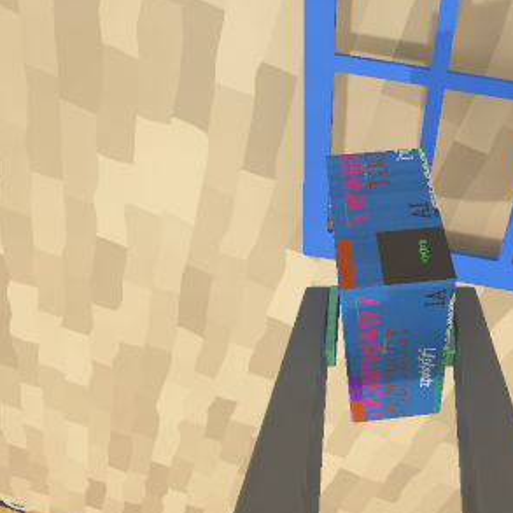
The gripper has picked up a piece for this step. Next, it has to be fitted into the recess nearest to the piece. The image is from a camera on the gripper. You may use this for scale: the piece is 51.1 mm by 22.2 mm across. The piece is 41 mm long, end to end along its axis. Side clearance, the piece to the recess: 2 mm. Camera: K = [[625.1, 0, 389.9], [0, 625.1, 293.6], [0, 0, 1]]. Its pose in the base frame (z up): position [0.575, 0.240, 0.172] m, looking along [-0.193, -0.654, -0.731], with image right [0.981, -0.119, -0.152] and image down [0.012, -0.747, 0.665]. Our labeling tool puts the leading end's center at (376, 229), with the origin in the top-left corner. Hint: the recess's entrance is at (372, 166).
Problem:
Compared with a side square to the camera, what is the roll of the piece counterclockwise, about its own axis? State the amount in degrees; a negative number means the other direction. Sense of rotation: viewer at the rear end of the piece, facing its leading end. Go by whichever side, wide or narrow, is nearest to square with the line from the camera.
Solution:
-6
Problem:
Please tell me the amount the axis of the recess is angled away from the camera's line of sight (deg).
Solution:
32°
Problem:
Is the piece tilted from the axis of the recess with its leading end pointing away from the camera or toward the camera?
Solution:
Toward
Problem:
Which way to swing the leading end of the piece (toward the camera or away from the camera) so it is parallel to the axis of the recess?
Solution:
Away
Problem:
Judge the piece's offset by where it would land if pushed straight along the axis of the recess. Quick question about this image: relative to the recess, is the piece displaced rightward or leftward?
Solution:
It's displaced rightward.
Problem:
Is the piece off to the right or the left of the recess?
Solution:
It's off to the right.
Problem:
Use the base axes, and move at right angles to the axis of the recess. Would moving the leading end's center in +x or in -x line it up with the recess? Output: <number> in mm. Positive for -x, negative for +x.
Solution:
7
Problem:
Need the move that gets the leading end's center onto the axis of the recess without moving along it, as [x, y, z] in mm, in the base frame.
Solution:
[-7.0, -0.8, 0.0]
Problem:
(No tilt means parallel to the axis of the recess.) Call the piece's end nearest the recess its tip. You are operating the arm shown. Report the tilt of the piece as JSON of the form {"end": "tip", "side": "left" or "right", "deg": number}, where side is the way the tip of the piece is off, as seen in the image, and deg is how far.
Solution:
{"end": "tip", "side": "left", "deg": 18}
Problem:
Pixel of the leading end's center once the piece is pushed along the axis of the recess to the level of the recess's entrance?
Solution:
(394, 163)
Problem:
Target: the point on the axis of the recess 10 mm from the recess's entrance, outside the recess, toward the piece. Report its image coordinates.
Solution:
(366, 184)
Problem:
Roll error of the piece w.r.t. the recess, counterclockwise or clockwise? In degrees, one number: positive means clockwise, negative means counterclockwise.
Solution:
-5
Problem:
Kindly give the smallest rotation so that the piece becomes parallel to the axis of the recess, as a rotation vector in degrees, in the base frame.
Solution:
[-10, -15, 0]
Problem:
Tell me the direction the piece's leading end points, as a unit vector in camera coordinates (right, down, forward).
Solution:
[-0.13, -0.77, 0.63]
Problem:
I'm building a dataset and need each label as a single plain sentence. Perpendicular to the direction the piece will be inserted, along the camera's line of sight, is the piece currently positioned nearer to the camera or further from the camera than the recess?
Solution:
It is positioned nearer to the camera.
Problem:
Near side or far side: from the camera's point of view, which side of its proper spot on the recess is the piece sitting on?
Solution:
Near side
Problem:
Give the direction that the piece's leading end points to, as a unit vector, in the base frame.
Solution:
[-0.26, 0.17, -0.95]
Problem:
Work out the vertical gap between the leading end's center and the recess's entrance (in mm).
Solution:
33 mm
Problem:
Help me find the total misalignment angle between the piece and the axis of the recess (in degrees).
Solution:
18°
